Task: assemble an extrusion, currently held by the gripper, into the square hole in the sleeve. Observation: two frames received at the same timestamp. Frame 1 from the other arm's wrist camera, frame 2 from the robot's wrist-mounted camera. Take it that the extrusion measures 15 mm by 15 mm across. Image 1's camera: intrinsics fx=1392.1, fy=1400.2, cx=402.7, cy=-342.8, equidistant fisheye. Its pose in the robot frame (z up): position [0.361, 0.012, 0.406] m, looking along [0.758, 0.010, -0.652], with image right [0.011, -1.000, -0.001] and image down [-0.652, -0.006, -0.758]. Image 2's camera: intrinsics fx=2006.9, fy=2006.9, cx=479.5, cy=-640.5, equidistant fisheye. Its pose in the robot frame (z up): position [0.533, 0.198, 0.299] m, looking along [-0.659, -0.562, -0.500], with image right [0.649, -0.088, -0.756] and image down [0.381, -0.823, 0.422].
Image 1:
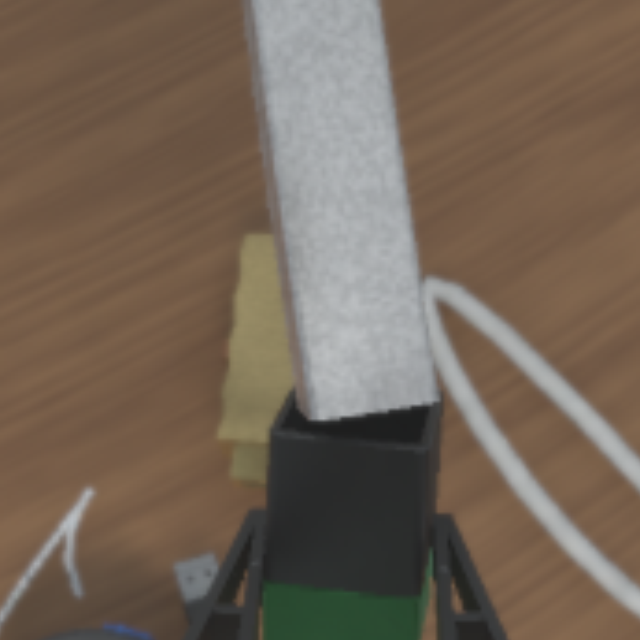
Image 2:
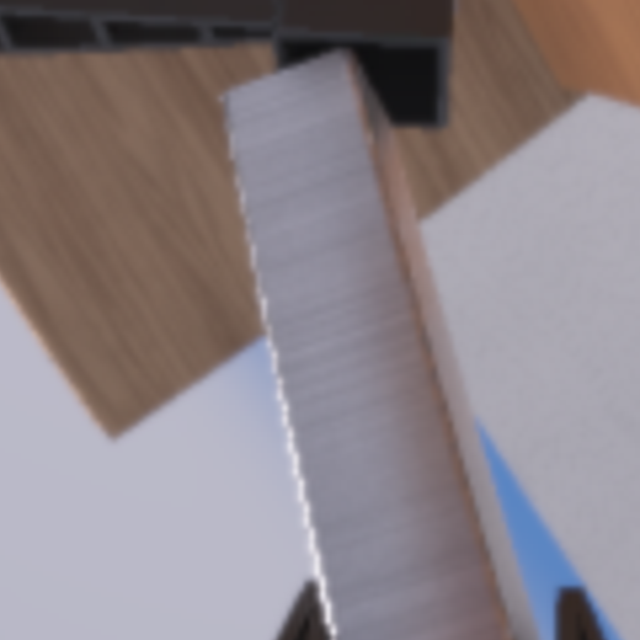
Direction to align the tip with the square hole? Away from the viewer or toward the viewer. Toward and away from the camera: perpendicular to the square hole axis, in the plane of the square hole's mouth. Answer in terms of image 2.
toward
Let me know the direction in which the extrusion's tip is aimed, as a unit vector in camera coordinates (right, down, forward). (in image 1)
[0.15, 0.91, -0.38]
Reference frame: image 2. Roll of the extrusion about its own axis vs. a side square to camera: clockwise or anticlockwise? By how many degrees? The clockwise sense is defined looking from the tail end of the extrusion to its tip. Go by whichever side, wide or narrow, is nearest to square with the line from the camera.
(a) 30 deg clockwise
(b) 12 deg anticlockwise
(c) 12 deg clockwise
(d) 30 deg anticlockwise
b
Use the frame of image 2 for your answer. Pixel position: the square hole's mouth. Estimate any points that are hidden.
(362, 84)
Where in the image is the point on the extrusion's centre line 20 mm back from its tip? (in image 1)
(342, 241)
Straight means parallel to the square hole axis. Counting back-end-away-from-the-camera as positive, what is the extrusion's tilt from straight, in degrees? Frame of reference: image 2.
-15 degrees
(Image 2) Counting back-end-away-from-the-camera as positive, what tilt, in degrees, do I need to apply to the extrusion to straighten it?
15 degrees
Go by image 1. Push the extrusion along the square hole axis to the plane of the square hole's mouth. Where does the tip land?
(365, 429)
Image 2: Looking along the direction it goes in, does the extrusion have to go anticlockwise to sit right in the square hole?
No
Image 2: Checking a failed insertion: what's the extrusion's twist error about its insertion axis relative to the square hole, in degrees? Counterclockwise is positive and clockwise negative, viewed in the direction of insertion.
18°
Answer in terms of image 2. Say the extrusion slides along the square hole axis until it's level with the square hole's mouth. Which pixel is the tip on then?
(310, 88)
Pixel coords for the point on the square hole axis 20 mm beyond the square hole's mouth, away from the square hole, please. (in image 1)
(367, 259)
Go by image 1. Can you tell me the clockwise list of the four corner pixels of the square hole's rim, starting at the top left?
(305, 378), (434, 391), (420, 444), (279, 428)
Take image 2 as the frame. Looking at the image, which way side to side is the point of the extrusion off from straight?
Left
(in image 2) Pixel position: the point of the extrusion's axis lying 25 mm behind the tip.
(348, 284)
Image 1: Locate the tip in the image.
(366, 404)
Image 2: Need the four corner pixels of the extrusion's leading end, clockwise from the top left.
(218, 94), (349, 46), (394, 132), (269, 178)
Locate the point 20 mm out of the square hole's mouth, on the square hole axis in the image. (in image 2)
(350, 243)
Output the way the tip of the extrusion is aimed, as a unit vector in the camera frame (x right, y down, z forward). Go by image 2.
[-0.22, -0.39, 0.89]
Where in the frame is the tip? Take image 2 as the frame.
(308, 114)
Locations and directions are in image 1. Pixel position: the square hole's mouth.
(359, 409)
